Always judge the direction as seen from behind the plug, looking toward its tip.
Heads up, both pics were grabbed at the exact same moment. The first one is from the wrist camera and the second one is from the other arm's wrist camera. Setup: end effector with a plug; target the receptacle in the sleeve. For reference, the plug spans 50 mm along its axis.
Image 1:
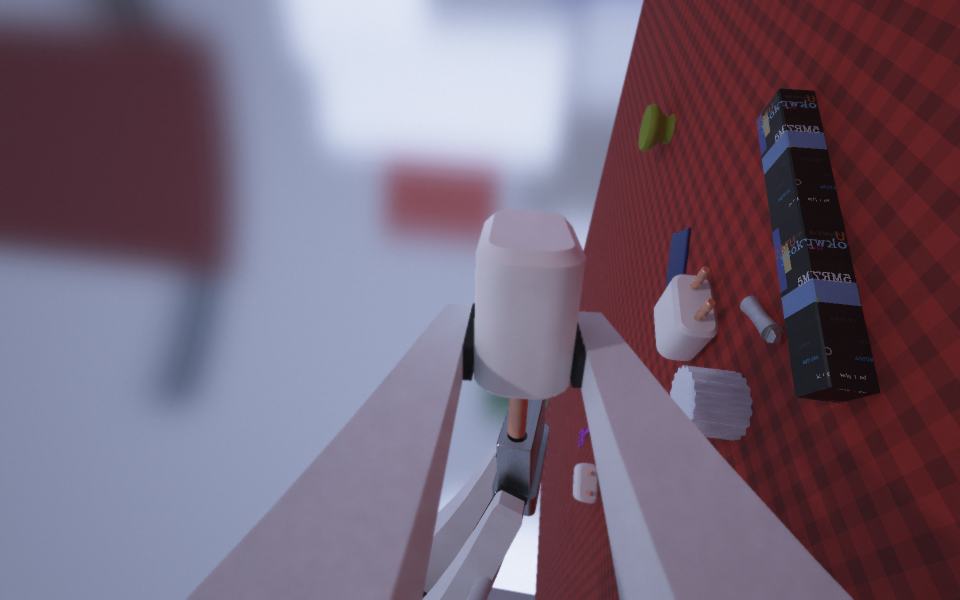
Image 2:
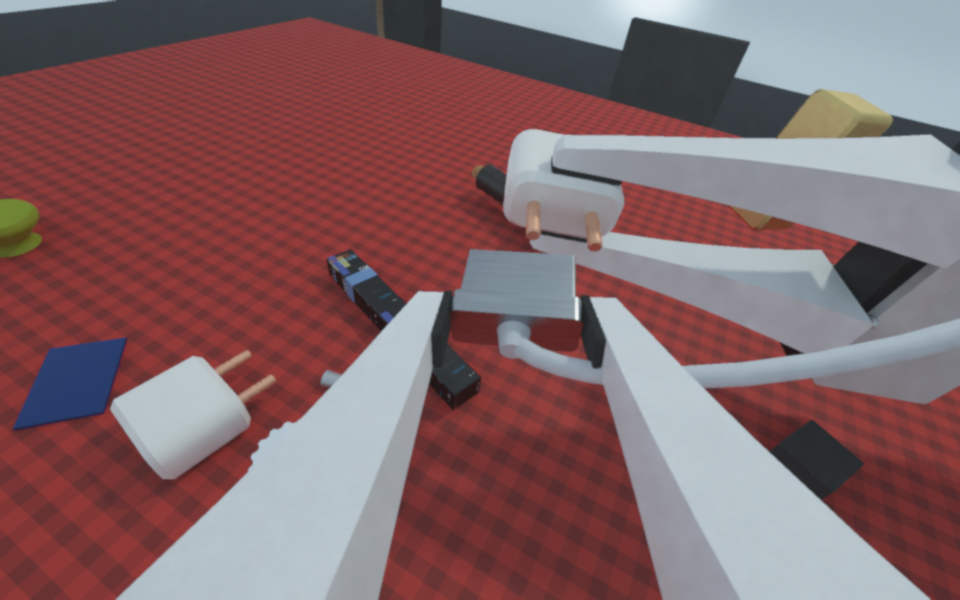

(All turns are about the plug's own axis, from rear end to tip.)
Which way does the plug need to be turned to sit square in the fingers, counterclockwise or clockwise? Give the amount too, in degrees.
0.0°
